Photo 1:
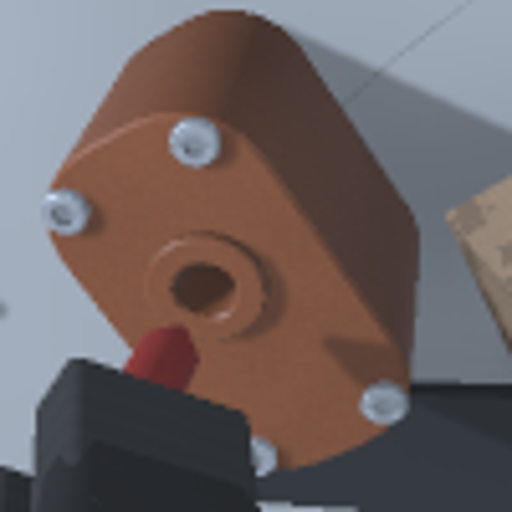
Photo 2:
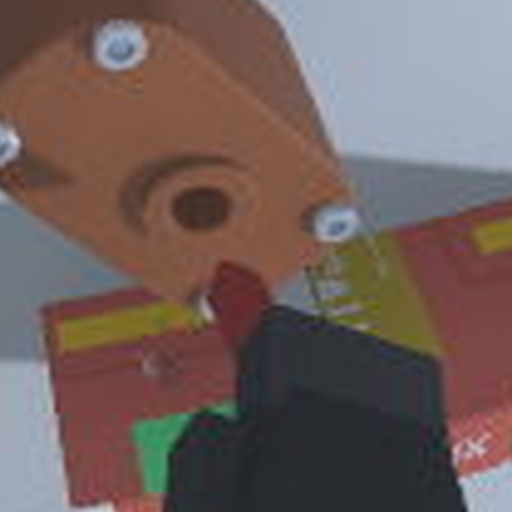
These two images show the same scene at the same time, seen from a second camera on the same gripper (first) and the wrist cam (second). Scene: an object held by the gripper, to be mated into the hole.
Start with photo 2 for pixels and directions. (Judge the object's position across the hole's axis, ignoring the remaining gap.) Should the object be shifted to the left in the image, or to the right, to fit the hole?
It should be shifted to the left.
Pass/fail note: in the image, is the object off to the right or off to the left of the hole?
Off to the right
